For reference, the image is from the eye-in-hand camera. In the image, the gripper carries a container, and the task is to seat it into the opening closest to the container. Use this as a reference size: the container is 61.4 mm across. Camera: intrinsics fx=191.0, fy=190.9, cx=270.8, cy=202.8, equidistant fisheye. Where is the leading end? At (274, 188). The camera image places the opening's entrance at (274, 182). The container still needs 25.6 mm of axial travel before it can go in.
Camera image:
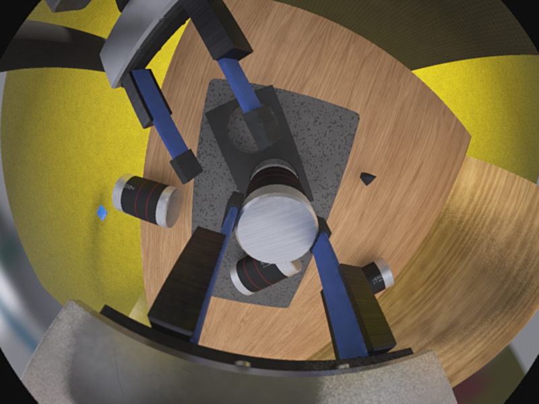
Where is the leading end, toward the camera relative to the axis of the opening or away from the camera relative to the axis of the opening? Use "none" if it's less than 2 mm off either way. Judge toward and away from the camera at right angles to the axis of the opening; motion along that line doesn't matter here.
none
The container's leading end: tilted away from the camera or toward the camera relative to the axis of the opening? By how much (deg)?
0°
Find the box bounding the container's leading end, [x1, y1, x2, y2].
[250, 165, 298, 210]
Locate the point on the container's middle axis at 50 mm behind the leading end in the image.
(275, 205)
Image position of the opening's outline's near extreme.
(272, 158)
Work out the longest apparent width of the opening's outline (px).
47 px
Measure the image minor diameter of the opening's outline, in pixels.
45 px
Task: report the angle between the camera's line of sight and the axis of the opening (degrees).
17°
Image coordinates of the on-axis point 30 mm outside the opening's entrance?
(274, 189)
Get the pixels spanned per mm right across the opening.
0.8
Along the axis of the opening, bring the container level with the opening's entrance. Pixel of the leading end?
(274, 182)
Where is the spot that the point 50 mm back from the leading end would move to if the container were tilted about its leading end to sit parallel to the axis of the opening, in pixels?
(275, 205)
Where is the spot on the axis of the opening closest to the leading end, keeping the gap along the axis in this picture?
(274, 188)
